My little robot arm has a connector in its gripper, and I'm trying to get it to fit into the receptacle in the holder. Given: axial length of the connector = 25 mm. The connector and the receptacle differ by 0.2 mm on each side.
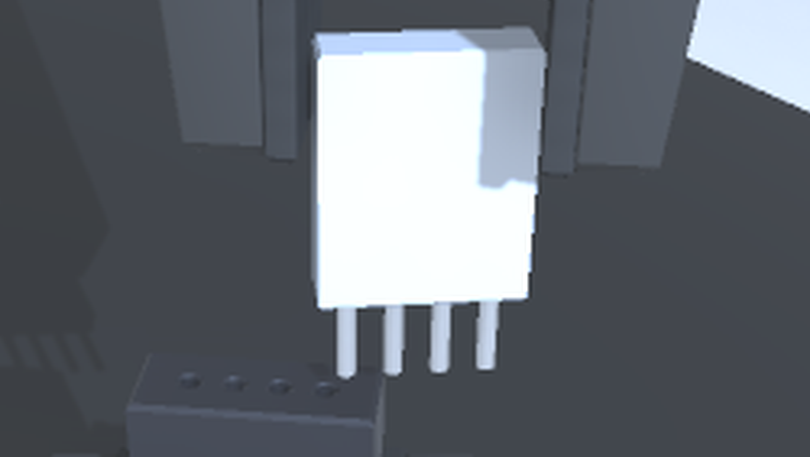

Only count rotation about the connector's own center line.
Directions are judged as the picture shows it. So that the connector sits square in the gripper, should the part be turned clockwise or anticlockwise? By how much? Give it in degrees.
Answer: 13 deg clockwise

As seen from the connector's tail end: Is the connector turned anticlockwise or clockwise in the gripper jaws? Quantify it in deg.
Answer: 13 deg anticlockwise
